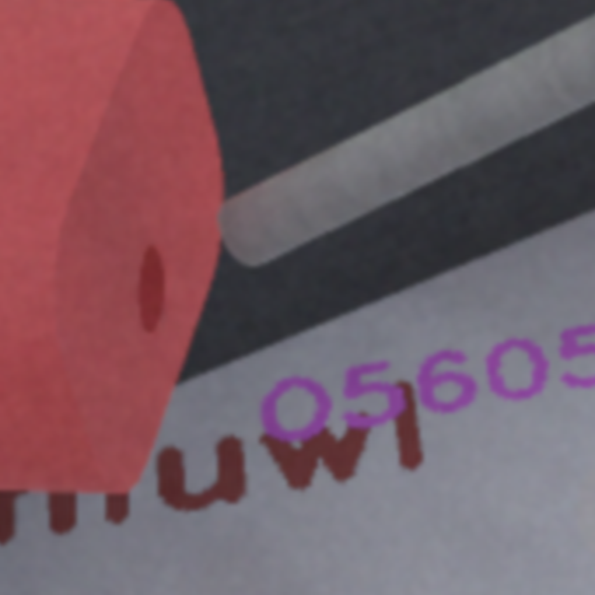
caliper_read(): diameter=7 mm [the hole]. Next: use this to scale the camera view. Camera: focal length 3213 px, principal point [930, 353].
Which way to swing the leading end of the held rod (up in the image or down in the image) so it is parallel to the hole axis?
Up

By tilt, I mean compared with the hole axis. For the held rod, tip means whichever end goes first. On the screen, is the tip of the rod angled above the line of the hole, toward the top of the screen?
No

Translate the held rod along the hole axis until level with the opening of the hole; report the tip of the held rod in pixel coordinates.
[131, 229]

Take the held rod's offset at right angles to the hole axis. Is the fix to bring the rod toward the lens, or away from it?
Away from the lens, 5.9 mm.

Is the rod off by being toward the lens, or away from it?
Toward the lens, 5.9 mm.

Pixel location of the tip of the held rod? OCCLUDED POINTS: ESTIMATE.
[242, 232]

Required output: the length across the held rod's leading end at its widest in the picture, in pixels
71 px

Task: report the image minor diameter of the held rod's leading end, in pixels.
41 px

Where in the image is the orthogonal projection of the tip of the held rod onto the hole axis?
[263, 292]

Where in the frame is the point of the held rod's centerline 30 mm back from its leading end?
[549, 81]

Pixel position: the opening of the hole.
[154, 289]

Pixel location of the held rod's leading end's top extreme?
[232, 199]

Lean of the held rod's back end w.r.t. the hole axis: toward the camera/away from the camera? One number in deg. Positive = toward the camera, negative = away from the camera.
22

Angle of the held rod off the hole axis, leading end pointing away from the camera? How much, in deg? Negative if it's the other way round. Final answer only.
22

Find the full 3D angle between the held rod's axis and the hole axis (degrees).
31°
